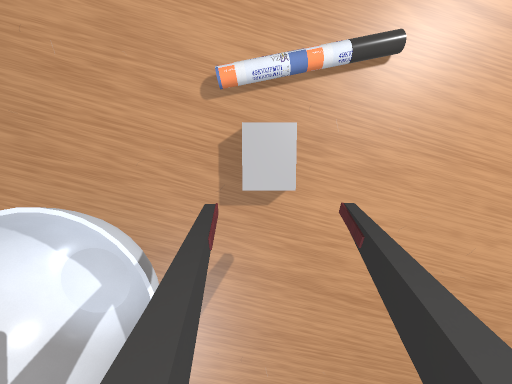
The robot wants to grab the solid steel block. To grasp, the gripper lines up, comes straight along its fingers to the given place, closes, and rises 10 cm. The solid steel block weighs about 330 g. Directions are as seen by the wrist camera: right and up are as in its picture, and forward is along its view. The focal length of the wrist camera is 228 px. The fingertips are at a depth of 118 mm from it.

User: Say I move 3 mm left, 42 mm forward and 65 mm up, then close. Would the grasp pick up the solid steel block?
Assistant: No.

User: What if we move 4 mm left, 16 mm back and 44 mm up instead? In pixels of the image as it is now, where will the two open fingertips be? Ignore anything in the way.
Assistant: (203, 110) and (343, 111)

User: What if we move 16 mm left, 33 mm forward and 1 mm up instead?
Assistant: (201, 203) and (297, 202)
